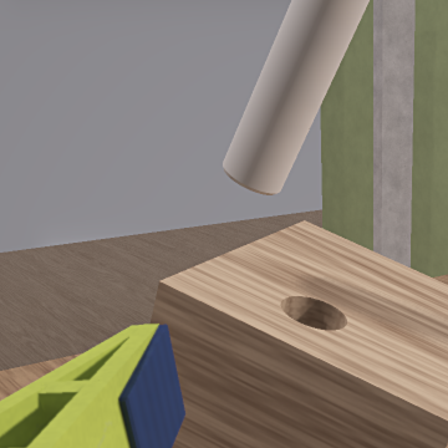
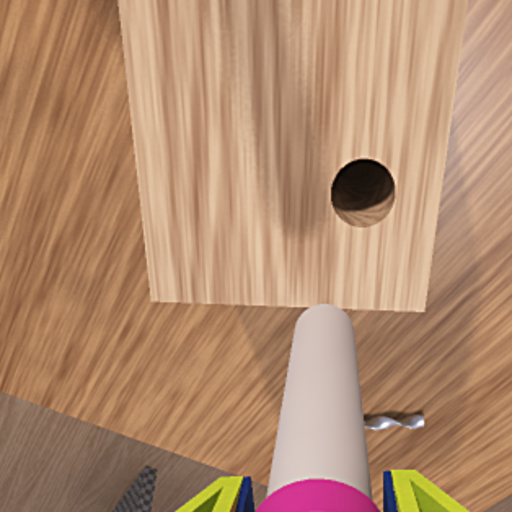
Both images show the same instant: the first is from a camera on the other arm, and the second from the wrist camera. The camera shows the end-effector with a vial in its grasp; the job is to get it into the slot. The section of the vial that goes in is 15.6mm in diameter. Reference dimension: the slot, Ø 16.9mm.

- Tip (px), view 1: [250, 180]
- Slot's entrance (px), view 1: [314, 312]
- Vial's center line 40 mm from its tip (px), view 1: [318, 28]
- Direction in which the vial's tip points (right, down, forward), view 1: [-0.46, 0.78, 0.43]
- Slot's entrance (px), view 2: [363, 193]
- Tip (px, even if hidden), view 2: [324, 333]
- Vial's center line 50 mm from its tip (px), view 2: [322, 400]
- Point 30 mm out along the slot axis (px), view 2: [370, 229]
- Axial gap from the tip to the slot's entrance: 21 mm
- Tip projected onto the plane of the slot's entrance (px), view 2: [323, 301]
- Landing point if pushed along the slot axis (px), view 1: [230, 256]
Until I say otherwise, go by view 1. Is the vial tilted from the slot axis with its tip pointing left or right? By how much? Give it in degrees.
Left, 9 degrees
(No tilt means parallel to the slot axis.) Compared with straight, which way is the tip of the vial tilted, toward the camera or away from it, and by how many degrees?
Away from the camera, 2°
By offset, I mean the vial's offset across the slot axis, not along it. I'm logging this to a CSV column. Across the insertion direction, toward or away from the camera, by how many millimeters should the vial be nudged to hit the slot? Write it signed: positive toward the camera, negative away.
19
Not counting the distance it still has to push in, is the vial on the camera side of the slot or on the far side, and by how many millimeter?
On the far side, 19 mm.
